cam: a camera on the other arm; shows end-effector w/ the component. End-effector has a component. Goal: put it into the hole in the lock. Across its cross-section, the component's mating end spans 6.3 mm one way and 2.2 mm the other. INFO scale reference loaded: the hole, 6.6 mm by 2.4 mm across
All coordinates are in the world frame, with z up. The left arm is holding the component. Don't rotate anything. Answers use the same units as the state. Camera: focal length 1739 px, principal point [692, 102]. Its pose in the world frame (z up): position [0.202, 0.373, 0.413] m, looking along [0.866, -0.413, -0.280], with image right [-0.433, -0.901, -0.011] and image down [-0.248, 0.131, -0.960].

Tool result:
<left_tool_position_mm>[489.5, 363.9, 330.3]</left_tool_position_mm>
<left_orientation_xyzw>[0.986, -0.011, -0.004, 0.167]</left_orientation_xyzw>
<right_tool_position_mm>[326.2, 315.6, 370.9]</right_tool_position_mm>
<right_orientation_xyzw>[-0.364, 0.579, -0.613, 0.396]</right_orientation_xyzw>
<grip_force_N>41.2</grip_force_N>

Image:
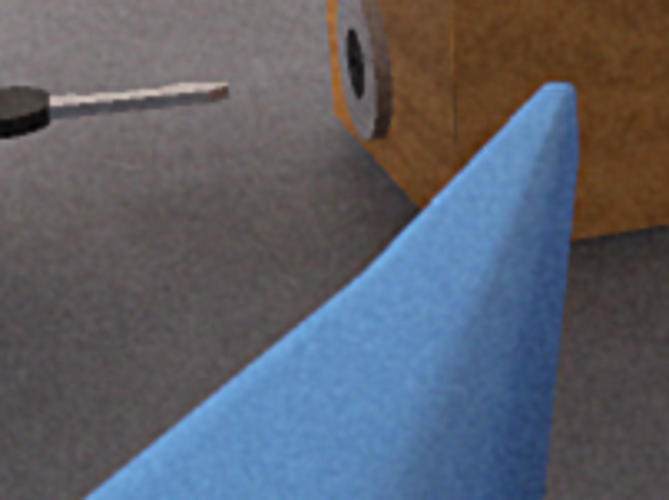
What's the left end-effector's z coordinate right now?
330.3
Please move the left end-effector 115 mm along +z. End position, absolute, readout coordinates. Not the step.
[489.5, 363.9, 445.3]
